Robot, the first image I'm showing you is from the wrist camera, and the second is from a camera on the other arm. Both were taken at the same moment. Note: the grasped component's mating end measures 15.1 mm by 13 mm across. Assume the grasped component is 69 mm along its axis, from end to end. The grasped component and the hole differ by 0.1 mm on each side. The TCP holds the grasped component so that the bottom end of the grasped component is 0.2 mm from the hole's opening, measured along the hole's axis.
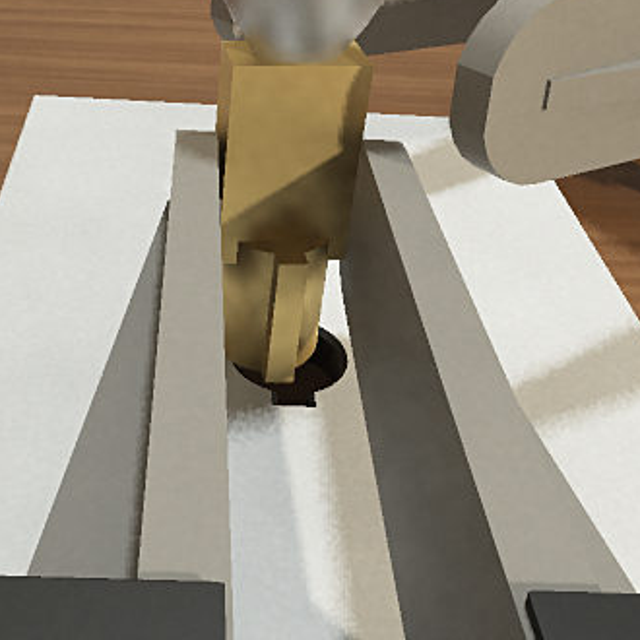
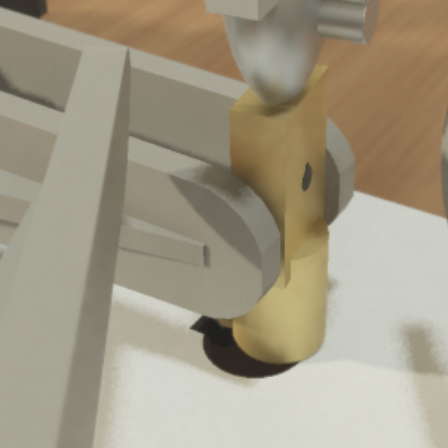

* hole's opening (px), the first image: (288, 353)
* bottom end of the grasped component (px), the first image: (264, 340)
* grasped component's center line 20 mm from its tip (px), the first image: (279, 203)
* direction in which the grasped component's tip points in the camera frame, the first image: [-0.07, 0.88, 0.48]
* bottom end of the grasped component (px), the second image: (279, 333)
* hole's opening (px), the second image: (255, 340)
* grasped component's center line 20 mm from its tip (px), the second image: (280, 214)
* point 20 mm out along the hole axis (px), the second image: (253, 221)
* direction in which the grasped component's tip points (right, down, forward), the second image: [0.01, 0.89, 0.46]
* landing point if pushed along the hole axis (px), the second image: (279, 334)
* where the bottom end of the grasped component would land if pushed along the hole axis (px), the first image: (264, 341)

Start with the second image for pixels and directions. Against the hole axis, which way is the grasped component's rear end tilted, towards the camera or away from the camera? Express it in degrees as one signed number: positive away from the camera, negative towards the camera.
0

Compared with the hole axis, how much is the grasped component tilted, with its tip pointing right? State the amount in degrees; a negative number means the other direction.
0

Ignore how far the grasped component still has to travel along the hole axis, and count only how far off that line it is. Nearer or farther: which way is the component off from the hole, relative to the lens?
Farther

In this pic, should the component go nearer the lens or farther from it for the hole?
Nearer

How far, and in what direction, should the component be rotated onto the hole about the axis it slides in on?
9 degrees clockwise

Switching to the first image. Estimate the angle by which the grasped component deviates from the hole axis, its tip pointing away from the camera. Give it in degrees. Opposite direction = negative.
0

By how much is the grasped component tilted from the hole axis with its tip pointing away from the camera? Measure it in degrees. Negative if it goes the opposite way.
0

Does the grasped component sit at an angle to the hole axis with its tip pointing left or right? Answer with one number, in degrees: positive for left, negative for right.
0
